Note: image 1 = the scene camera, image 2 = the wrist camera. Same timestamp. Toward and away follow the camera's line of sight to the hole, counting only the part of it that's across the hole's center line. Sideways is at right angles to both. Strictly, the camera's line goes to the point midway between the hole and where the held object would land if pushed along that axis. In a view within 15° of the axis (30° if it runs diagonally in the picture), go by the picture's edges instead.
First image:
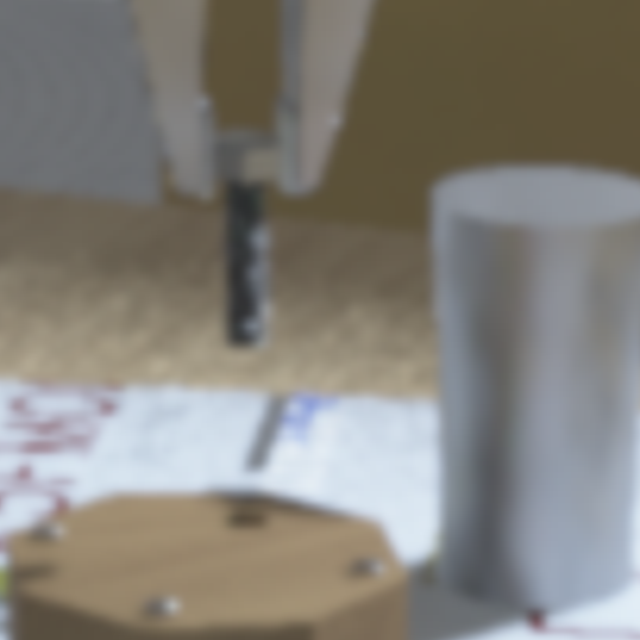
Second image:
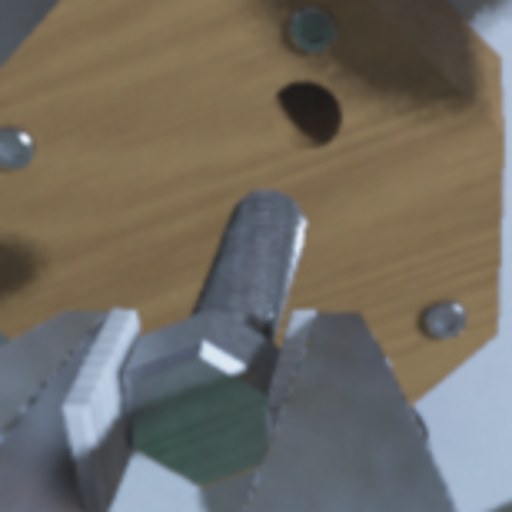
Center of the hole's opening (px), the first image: [246, 520]
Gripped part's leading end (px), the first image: [245, 344]
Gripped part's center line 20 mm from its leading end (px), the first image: [244, 240]
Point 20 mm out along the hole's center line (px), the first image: [247, 419]
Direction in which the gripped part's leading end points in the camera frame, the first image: [0.01, 0.97, 0.25]
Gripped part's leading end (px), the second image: [269, 222]
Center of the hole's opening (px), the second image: [306, 115]
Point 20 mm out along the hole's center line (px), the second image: [288, 175]
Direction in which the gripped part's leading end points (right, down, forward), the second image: [-0.01, -0.54, 0.84]
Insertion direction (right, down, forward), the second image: [-0.02, -0.54, 0.84]
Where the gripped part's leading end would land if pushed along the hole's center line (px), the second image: [303, 110]
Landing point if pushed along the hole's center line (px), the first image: [243, 519]
